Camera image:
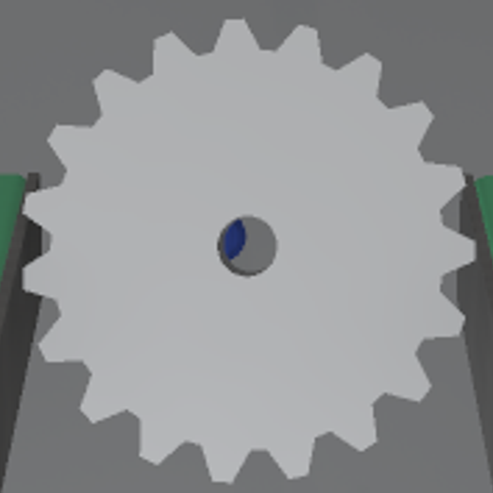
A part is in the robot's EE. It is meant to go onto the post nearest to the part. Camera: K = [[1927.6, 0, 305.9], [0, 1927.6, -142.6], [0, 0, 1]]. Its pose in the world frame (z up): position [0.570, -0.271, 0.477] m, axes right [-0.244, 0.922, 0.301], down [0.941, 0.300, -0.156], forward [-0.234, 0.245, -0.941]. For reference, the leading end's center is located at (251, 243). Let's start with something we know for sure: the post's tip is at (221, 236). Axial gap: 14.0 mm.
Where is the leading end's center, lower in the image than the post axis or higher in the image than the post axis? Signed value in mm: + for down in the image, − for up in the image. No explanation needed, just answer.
1
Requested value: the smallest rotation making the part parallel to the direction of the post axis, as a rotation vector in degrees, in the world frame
[-1, 0, 0]
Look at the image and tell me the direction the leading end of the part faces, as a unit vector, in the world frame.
[-0.06, 0.29, -0.95]
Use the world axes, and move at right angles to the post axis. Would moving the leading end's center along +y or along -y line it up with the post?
-y
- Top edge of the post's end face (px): (221, 219)
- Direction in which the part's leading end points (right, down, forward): [0.00, 0.18, 0.98]
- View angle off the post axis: 1°
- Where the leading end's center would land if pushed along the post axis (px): (251, 241)
